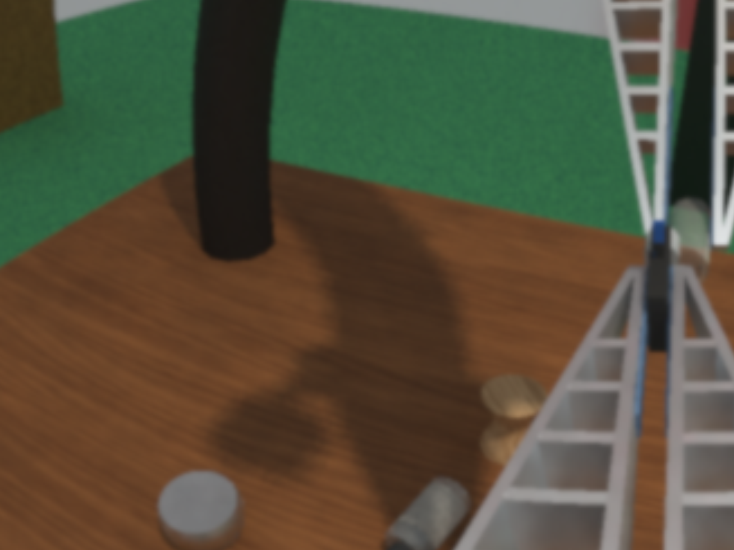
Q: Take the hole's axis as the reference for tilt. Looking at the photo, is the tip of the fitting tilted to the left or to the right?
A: To the left.
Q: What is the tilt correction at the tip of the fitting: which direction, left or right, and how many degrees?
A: Right, 5°
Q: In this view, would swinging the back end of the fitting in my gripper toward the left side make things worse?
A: No
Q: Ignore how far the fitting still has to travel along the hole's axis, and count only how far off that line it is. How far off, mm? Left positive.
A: 6.3 mm
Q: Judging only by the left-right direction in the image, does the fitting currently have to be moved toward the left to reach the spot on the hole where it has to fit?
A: No
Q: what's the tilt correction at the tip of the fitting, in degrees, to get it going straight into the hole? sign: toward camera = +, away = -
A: -3°
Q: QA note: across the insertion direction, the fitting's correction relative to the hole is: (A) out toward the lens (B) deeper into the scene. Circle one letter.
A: B
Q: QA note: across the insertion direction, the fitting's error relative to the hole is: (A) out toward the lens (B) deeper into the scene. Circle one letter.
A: A
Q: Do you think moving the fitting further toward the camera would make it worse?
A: Yes
